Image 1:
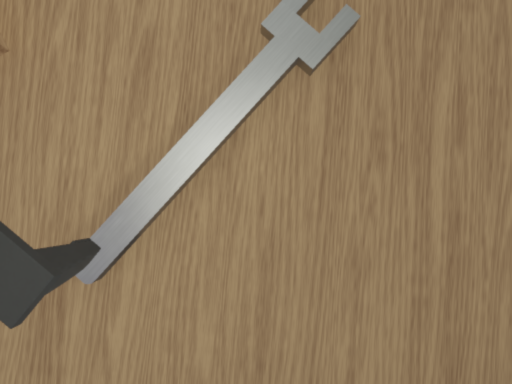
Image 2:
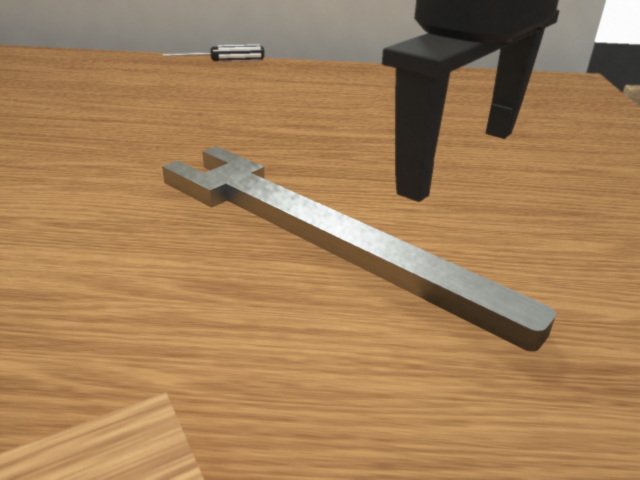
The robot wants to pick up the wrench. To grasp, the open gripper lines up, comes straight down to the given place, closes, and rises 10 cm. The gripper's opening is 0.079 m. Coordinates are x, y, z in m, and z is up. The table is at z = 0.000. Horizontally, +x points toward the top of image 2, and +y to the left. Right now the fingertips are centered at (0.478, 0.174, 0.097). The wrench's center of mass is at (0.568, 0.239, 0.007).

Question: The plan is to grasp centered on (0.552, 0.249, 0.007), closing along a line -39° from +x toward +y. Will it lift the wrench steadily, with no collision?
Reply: Yes.
